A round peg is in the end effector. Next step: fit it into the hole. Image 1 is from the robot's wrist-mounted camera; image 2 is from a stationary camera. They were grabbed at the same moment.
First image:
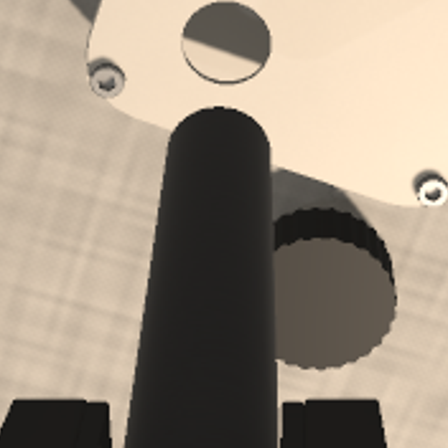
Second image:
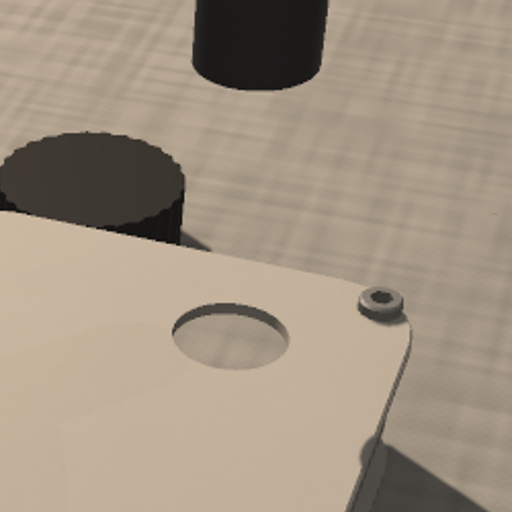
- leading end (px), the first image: (219, 153)
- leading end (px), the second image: (256, 61)
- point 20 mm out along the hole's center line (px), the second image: (247, 196)
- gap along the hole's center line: 35.5 mm
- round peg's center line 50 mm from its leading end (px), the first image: (207, 358)

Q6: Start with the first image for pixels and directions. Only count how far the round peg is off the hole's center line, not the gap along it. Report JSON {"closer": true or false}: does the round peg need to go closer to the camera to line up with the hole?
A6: {"closer": true}

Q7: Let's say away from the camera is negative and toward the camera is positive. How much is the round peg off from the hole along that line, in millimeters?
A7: -3.2 mm

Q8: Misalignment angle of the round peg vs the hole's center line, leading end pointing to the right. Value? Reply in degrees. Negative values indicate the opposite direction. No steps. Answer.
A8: -1
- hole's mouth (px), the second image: (230, 335)
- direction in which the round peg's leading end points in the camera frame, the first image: [-0.04, -0.40, 0.92]
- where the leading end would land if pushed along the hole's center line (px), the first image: (229, 61)
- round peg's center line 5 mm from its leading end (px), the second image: (260, 19)
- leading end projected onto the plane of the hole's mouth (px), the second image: (224, 321)
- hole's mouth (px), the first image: (226, 43)
